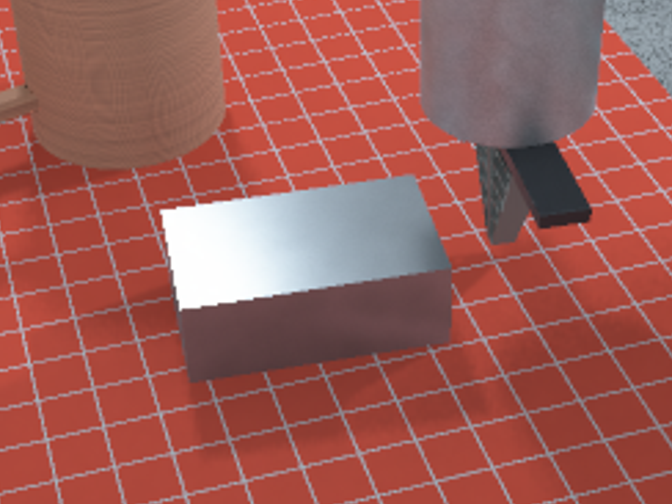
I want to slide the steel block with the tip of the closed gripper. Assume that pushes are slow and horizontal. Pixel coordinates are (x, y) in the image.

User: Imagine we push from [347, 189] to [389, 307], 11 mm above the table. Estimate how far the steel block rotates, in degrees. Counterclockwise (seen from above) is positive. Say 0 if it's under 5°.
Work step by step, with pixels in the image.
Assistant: In the image, it goes mostly down.
The center of mass is at [304, 275]. Projected to the push's height, it's at [305, 286].
The push's line passes right of the center of mass.
Pushing down, right of the center of mass, turns it clockwise.
Answer: -50
